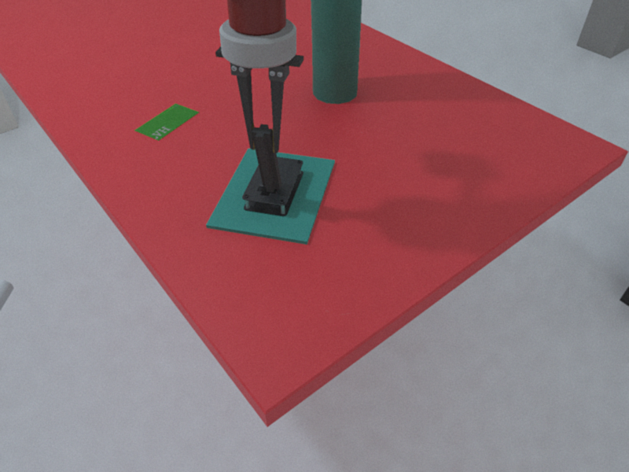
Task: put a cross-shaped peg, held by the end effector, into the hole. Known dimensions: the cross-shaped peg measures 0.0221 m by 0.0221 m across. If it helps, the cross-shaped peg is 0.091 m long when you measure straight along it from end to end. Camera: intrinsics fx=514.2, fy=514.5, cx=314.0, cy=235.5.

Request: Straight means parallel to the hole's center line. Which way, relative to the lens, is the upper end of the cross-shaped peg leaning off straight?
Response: Toward the lens

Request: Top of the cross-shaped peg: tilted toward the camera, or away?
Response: Toward

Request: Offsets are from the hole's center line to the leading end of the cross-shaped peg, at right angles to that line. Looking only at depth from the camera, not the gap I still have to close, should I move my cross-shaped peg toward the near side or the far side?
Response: Toward the near side.

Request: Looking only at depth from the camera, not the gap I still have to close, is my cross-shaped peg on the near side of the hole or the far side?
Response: It's on the far side.

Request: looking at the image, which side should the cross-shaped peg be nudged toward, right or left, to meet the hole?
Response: left

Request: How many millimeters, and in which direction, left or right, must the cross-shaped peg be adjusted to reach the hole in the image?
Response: 6.7 mm, left

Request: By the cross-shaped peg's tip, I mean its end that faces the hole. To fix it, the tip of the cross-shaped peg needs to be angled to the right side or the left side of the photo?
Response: It needs to be angled to the left side.

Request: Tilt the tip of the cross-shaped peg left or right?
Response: Left
